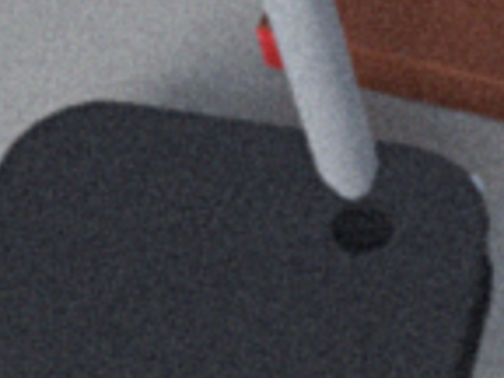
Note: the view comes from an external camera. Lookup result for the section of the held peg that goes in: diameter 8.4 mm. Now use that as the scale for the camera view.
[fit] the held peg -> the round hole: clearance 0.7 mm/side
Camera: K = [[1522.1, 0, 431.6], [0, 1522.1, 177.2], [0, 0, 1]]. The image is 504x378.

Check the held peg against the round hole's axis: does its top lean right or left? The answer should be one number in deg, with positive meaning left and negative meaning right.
3
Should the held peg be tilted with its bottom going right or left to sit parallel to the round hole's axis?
left
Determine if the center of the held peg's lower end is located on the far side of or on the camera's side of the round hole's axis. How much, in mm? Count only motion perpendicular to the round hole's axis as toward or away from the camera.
4.0 mm to the camera's side
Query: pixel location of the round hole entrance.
(361, 227)
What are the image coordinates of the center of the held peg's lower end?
(354, 184)
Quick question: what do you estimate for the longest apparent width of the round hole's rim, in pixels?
63
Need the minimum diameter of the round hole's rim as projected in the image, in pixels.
52
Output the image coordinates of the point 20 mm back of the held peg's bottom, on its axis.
(329, 100)
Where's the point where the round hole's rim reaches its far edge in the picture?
(356, 202)
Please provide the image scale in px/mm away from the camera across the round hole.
5.3
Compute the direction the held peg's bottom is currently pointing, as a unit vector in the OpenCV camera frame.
[0.13, 0.57, 0.81]
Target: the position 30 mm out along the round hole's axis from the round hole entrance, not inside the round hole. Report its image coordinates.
(337, 108)
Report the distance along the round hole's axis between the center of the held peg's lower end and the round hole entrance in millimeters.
17.1 mm
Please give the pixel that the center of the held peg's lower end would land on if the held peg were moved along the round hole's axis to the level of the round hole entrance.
(367, 248)
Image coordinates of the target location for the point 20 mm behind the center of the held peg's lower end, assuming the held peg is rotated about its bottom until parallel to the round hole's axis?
(337, 98)
